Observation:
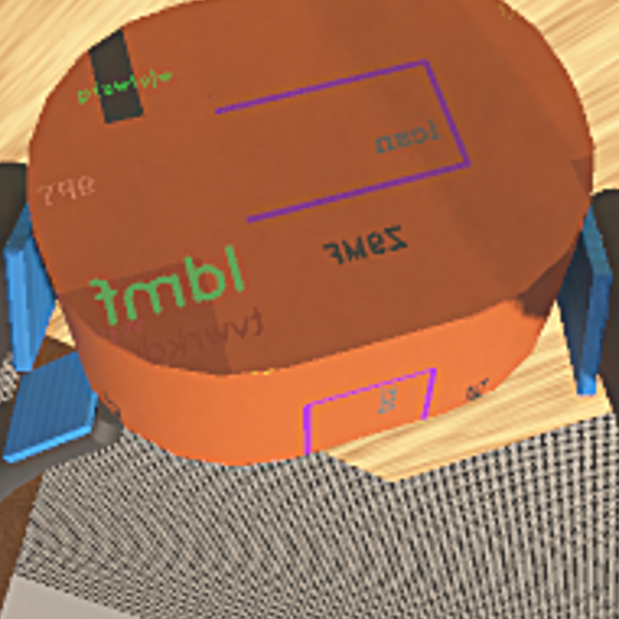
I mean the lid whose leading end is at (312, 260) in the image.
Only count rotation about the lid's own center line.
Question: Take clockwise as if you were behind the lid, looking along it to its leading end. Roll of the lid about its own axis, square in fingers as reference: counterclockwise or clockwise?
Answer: Counterclockwise
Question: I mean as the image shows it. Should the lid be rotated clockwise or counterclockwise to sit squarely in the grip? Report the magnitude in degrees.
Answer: 19.1 deg clockwise
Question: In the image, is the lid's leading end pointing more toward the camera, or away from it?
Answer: Away
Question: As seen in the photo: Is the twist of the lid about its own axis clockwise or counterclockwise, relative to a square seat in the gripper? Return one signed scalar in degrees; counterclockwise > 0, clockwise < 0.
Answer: 19.1
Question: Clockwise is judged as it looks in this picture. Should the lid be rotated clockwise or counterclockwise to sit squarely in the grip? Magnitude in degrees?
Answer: 19.1 deg clockwise
